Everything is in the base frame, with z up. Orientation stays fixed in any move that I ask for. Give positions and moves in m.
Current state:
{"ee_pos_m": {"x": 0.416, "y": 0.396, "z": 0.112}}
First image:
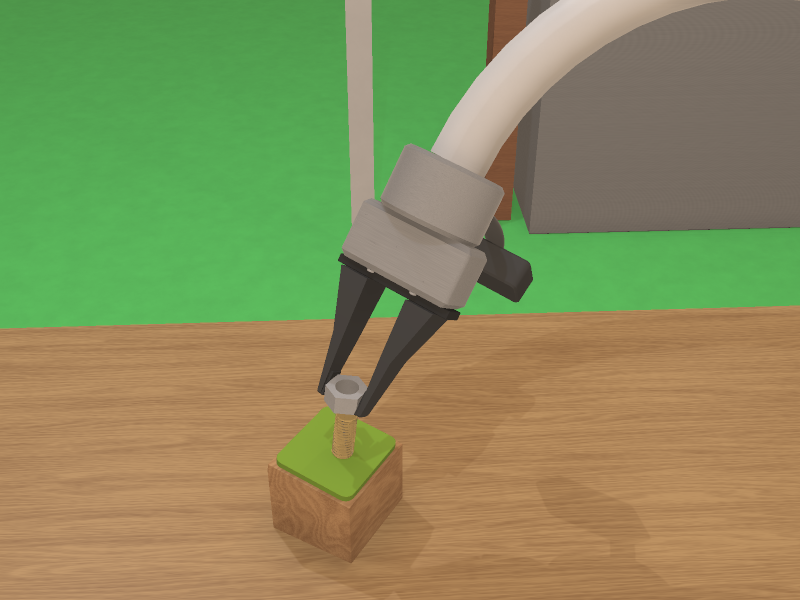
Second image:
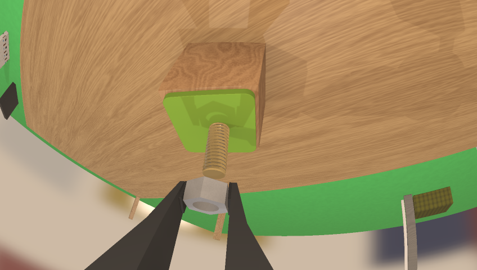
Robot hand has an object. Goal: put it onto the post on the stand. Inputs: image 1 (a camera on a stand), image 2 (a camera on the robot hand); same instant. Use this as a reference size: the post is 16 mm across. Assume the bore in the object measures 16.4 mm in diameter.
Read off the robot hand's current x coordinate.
0.416 m
